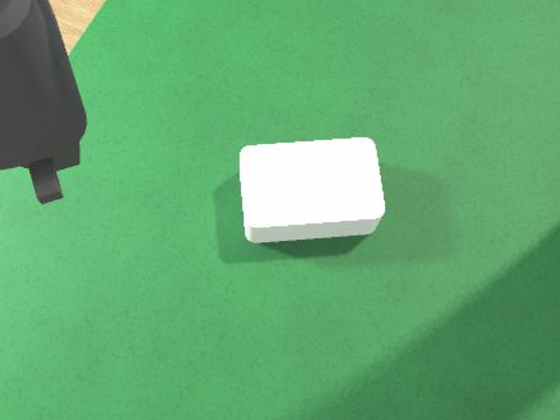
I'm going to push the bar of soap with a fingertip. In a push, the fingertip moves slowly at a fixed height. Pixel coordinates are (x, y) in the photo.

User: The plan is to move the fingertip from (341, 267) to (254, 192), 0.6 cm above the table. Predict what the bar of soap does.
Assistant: It slides, and turns clockwise by about 30° (seen from above).
